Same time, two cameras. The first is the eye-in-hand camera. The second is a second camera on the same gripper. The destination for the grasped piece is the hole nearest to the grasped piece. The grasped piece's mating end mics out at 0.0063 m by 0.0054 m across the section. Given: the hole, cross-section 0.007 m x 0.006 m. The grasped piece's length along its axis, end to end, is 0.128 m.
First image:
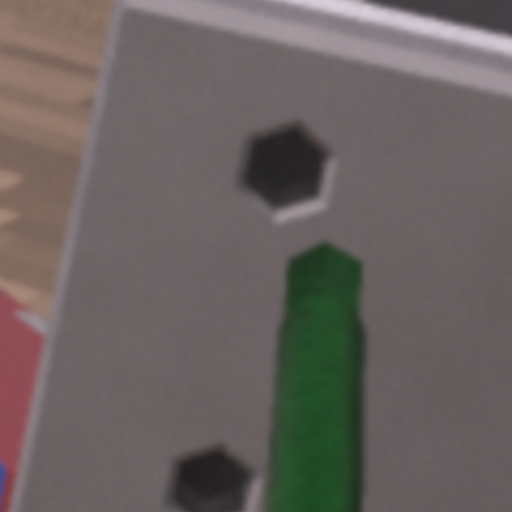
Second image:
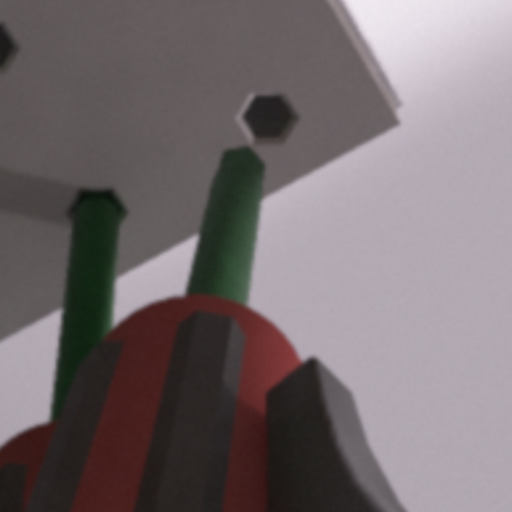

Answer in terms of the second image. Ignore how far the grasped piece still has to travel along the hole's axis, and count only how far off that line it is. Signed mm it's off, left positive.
4.1 mm
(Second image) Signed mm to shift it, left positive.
-4.1 mm
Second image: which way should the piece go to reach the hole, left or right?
right
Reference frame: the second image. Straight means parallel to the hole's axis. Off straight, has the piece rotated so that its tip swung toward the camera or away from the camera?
Away from the camera
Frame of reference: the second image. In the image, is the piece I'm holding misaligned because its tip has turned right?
Yes
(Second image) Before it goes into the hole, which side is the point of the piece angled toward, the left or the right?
It's angled toward the right.
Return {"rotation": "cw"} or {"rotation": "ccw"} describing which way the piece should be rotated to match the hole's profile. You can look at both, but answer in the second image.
{"rotation": "cw"}
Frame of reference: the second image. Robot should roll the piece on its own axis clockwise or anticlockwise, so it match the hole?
clockwise
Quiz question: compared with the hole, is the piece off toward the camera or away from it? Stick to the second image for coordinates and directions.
Toward it
